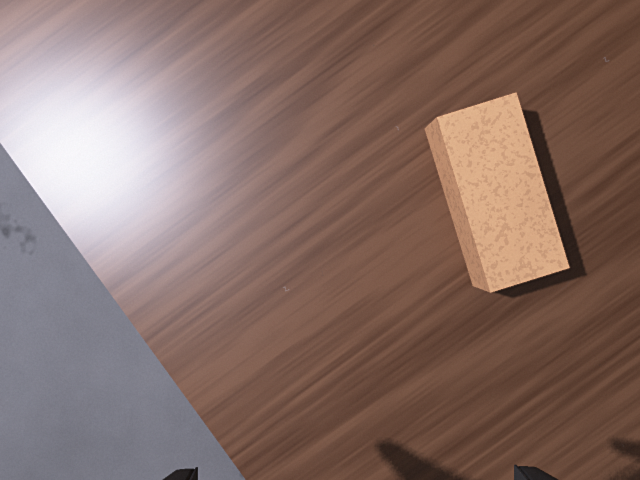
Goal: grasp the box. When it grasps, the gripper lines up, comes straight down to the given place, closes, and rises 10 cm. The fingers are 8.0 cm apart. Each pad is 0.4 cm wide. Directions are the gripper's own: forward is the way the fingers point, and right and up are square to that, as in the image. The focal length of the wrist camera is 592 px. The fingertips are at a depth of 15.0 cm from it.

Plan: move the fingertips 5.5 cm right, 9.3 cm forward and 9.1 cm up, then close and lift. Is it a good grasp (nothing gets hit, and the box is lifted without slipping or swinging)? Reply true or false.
true

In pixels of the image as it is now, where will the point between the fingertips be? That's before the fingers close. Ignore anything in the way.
(474, 157)

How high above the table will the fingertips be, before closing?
1.0 cm

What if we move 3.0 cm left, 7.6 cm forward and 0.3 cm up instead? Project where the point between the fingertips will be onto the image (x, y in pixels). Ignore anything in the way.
(264, 382)

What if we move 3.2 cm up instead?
(355, 346)

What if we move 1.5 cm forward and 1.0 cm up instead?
(352, 416)
